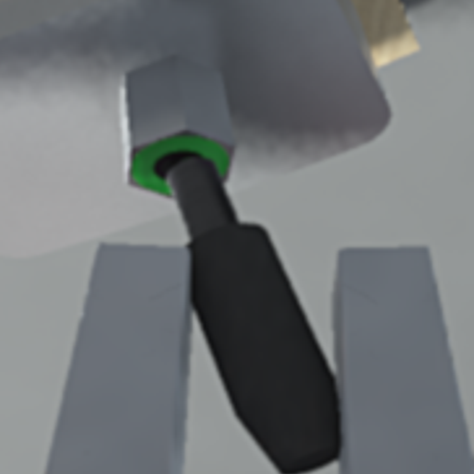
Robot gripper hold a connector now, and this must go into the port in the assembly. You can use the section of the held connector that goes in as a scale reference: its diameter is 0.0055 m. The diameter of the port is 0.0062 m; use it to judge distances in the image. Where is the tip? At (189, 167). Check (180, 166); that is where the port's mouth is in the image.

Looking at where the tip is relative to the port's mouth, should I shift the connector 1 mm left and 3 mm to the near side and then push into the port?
No. That move goes the wrong way. Swing the connector's tail end 11 degrees left, pivoting on its tip. Shift the connector 1 mm left and 3 mm to the far side. Then push it straight in.

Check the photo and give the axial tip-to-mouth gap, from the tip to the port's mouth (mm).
2 mm

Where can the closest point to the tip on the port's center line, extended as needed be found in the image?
(182, 183)

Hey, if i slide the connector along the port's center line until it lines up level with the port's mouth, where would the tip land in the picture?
(187, 149)
